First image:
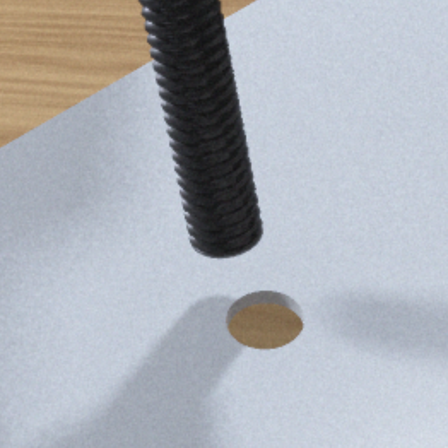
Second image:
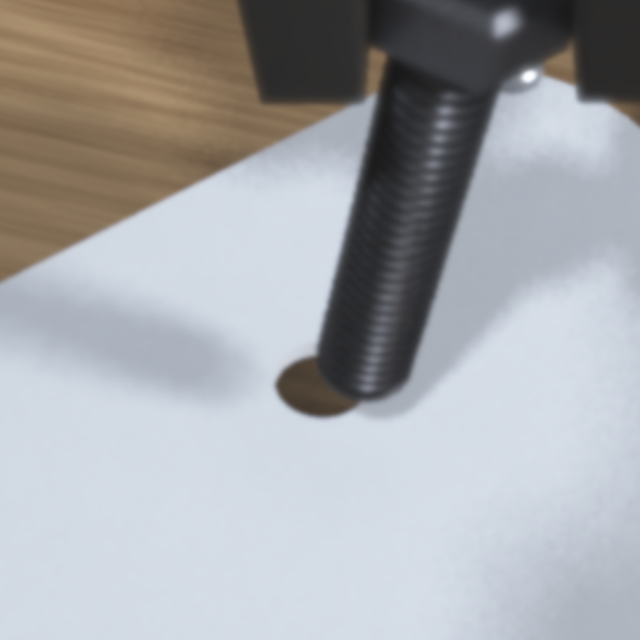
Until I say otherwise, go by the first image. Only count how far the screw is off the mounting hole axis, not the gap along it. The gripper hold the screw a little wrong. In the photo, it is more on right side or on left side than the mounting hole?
Left side

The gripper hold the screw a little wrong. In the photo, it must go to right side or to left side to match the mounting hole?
Right side

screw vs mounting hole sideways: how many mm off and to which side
3.3 mm, left

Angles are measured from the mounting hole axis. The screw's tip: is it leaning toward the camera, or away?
toward

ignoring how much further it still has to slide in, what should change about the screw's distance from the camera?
make it closer

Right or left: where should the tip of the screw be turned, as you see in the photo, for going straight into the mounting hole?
left
